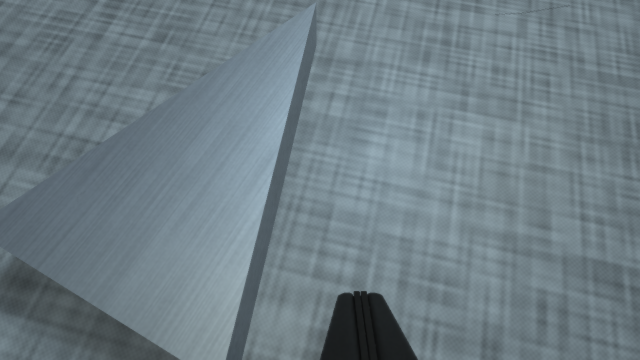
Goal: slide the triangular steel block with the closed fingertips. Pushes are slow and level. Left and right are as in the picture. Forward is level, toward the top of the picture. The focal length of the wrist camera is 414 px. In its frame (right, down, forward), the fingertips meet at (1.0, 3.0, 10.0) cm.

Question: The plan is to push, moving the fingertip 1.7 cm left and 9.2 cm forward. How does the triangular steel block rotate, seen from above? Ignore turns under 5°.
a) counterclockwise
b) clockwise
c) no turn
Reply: a

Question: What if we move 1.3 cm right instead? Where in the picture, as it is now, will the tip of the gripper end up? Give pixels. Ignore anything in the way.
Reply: (414, 302)
